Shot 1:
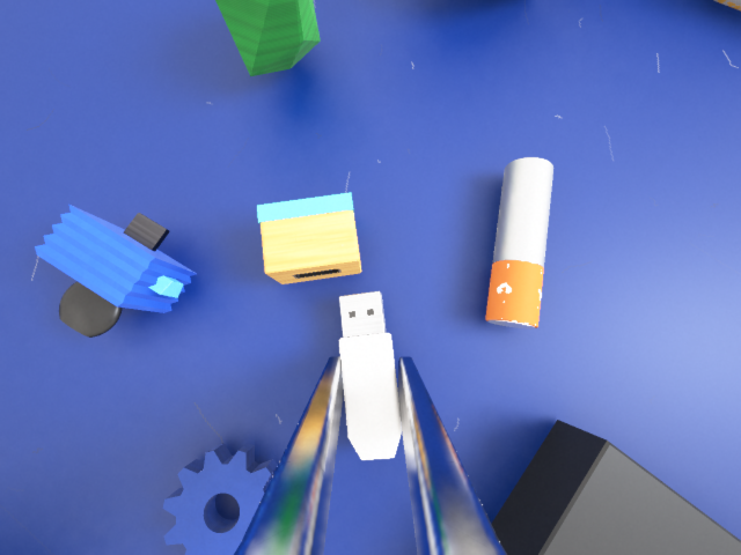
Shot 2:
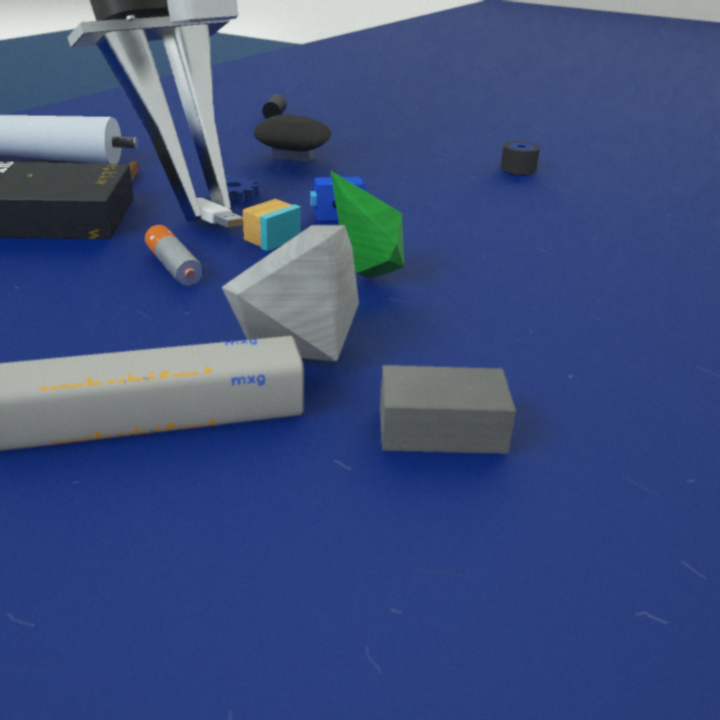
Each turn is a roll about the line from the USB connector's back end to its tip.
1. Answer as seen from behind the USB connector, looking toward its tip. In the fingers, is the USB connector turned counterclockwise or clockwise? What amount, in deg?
counterclockwise, 9°
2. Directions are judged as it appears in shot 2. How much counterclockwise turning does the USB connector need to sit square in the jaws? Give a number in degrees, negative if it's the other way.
+9
